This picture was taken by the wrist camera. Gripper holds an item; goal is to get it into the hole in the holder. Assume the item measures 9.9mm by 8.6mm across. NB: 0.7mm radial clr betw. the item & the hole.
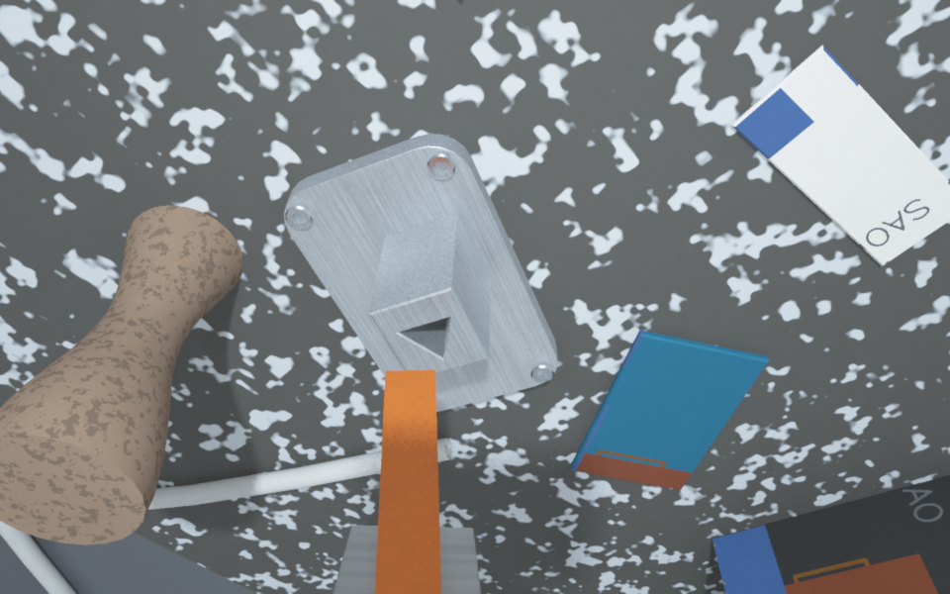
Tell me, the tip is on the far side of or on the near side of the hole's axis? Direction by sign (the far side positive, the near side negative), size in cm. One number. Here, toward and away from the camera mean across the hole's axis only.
-0.2
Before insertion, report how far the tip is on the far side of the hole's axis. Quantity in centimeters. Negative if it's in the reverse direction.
-0.2
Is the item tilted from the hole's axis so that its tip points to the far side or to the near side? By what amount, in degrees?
2° to the far side
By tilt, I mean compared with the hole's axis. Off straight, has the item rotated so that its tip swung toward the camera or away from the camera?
Away from the camera
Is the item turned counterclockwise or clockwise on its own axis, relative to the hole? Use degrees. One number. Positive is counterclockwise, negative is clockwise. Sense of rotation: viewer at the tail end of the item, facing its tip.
-24
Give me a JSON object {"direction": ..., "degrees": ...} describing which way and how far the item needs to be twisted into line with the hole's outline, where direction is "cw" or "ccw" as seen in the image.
{"direction": "ccw", "degrees": 24}
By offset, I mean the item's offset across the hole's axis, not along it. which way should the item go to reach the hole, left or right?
right
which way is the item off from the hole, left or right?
left
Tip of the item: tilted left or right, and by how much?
Left by 5°
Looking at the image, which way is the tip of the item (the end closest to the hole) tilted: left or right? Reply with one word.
left
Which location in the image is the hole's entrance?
(430, 337)
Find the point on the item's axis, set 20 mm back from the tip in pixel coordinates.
(410, 455)
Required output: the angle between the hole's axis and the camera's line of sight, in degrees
42
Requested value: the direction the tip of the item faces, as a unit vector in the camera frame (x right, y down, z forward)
[-0.06, -0.61, 0.79]
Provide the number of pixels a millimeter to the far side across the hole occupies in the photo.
3.4
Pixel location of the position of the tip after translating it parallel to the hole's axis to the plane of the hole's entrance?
(417, 329)
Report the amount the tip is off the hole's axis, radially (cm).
0.4
